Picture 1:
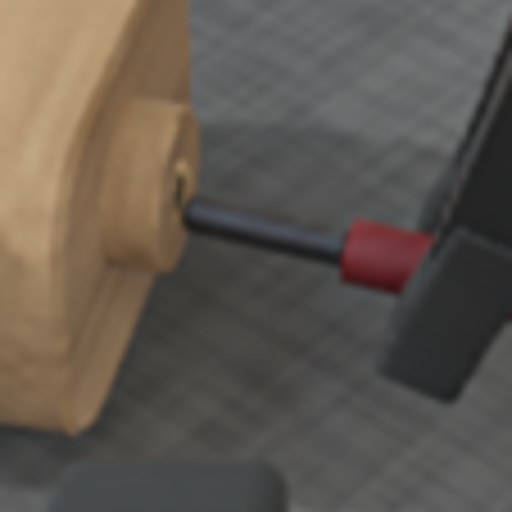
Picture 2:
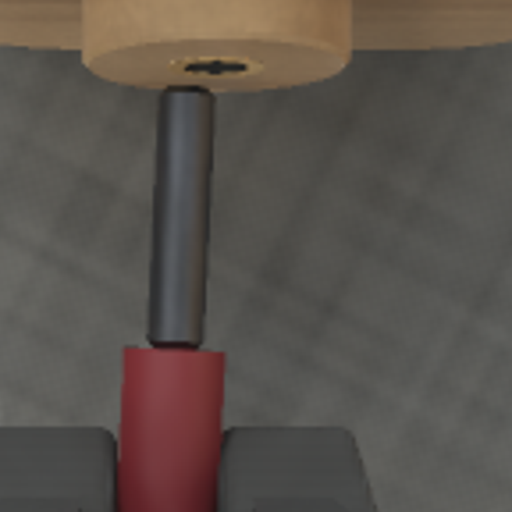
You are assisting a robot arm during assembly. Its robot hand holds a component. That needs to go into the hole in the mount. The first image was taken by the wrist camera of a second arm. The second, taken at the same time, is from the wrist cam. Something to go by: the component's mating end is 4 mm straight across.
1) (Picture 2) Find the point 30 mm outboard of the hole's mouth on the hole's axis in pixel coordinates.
[215, 507]

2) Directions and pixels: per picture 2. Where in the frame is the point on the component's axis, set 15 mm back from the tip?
[176, 306]

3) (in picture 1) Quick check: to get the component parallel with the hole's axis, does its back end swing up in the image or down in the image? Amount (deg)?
4° up

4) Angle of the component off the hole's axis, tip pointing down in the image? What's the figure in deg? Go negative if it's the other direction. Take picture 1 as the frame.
-4

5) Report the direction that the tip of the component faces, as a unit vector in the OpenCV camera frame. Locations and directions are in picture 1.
[-0.97, -0.23, 0.05]

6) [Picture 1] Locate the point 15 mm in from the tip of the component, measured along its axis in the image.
[321, 244]

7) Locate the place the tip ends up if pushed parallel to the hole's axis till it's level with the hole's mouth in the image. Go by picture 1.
[174, 210]

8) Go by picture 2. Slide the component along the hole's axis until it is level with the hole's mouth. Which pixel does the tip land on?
[187, 70]

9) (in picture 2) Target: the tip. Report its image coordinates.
[187, 87]

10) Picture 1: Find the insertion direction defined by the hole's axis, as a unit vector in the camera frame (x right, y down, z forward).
[-0.98, -0.17, 0.05]

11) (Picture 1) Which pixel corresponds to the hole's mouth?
[178, 191]

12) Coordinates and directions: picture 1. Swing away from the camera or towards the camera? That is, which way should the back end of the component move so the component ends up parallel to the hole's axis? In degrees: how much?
1° away

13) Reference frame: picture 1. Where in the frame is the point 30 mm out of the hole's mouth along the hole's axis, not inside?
[455, 238]

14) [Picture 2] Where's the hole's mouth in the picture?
[216, 67]

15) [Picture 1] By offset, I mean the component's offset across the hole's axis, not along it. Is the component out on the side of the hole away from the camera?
No

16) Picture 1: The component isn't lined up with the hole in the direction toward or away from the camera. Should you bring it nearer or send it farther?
Farther

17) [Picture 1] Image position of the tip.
[185, 212]

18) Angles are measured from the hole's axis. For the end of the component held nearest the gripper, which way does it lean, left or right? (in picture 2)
left
